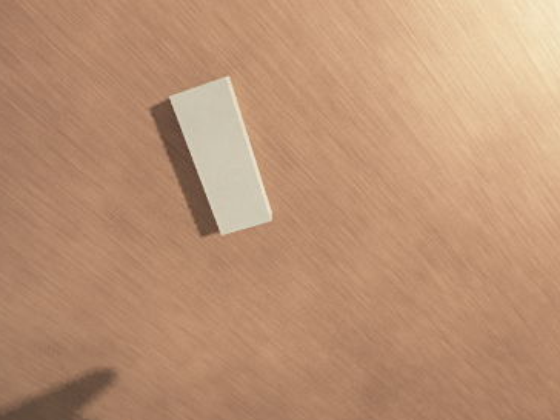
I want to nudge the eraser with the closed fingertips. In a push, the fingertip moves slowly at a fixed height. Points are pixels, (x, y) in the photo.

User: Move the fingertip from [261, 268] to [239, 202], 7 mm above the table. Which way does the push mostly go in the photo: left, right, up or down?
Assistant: up

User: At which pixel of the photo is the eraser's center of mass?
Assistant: [225, 159]

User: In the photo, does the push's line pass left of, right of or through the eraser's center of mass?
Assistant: Through it

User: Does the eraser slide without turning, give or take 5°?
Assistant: Yes.
